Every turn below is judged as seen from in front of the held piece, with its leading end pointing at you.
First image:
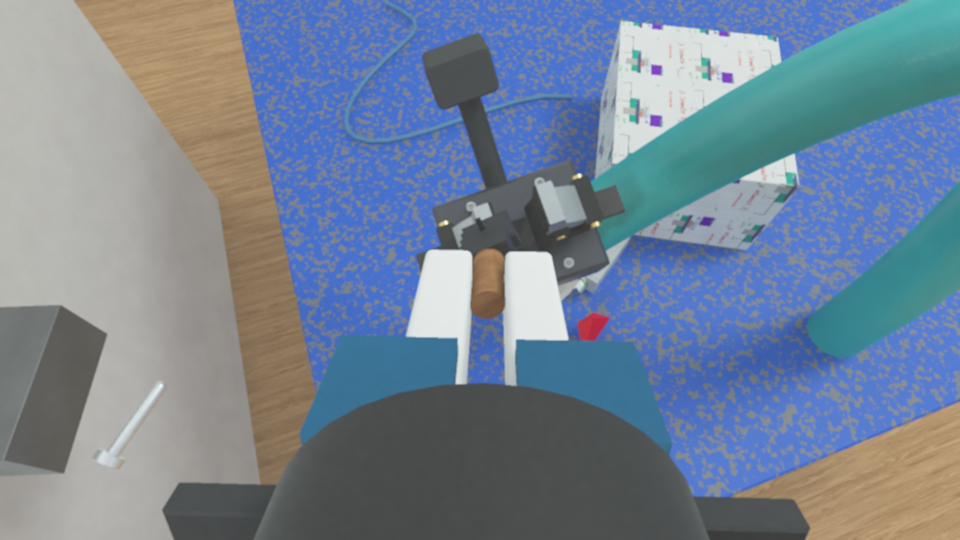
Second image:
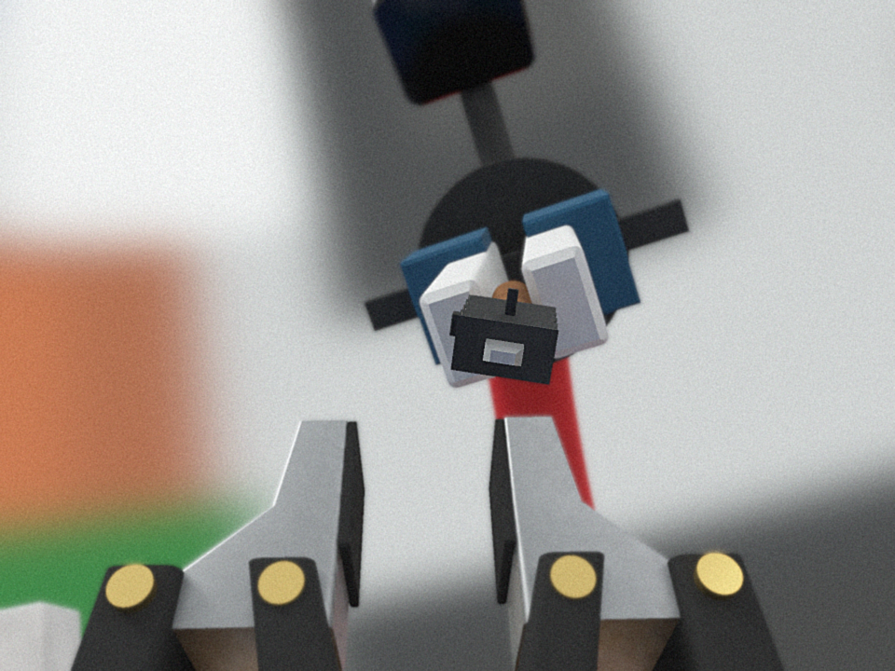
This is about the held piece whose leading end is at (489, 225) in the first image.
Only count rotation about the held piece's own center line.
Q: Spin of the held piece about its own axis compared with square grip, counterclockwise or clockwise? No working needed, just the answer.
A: clockwise

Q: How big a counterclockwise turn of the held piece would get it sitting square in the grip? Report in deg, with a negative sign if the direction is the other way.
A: 26

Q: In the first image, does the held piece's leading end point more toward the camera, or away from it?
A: away
